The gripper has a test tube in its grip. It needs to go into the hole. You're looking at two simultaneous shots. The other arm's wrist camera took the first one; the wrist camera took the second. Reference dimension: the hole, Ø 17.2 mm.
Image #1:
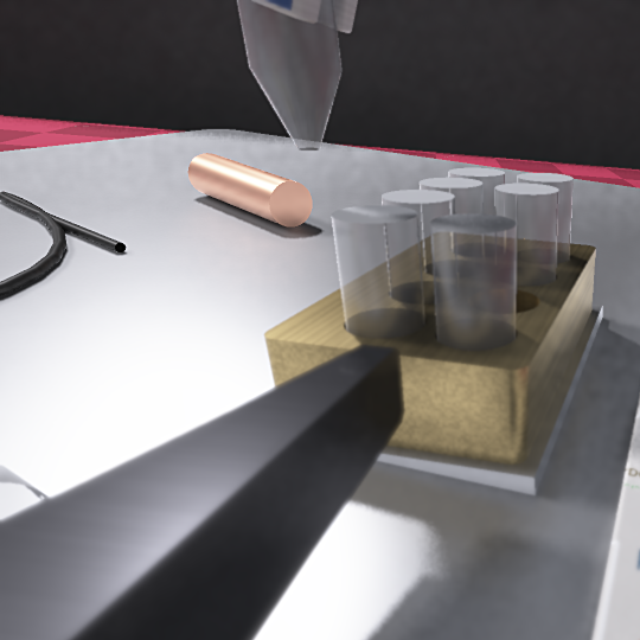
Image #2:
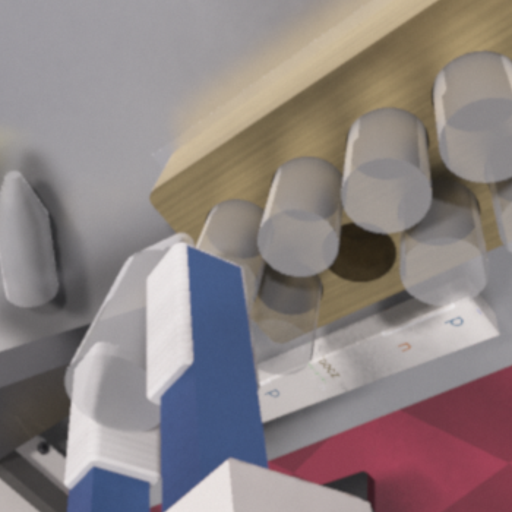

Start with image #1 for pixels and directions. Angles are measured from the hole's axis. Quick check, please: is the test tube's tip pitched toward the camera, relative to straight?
No

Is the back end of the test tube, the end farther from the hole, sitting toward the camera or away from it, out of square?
Toward the camera
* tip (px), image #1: (308, 149)
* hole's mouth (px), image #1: (504, 300)
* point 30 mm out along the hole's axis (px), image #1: (504, 171)
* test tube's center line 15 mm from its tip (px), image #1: (296, 67)
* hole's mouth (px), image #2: (358, 252)
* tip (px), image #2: (183, 241)
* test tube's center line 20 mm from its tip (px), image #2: (155, 304)
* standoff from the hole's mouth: 33.5 mm
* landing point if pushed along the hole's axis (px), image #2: (216, 165)
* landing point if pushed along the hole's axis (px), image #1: (330, 303)

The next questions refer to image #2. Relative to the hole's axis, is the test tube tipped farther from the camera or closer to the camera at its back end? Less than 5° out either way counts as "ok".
ok
